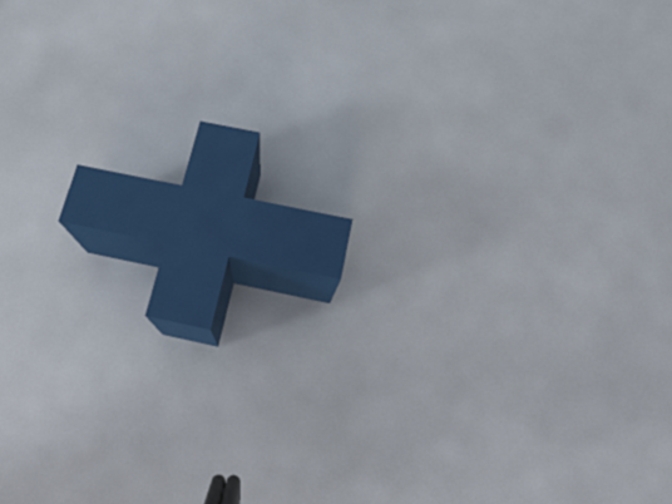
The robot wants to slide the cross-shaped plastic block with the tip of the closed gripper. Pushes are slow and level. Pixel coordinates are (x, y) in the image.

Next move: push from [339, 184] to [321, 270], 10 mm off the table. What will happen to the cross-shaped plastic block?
It slides, and turns clockwise by about 25° (seen from above).
